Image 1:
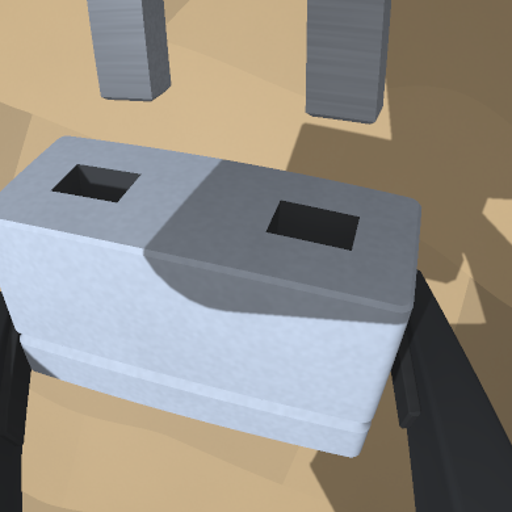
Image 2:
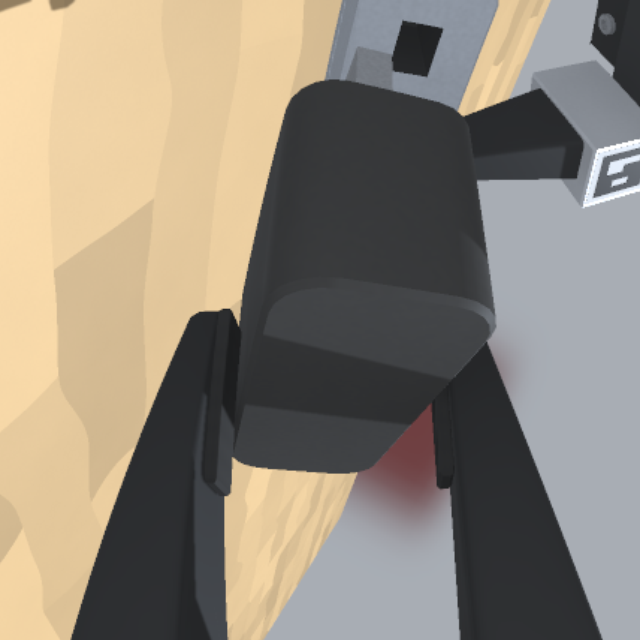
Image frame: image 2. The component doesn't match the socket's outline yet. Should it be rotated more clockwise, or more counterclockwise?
It should be rotated more counterclockwise.
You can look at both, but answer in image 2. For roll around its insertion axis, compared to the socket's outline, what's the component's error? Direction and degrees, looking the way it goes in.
Clockwise 5°
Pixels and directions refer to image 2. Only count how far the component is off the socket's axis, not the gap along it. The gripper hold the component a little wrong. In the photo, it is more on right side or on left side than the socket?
Left side
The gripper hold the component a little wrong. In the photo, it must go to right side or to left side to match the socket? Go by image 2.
Right side
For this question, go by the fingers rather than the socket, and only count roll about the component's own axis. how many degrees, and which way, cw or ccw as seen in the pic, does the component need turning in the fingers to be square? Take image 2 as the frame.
19° ccw
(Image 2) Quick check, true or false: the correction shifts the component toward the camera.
False
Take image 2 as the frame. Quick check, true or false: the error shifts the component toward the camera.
True
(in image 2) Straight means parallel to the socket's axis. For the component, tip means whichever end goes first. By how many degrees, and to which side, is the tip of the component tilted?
3° to the right
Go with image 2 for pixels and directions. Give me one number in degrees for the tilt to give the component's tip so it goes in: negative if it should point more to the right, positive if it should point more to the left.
+3°
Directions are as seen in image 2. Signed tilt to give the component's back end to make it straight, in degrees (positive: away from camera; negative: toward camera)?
-5°
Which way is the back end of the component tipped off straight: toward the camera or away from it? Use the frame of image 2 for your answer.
The back end is tipped away from the camera.
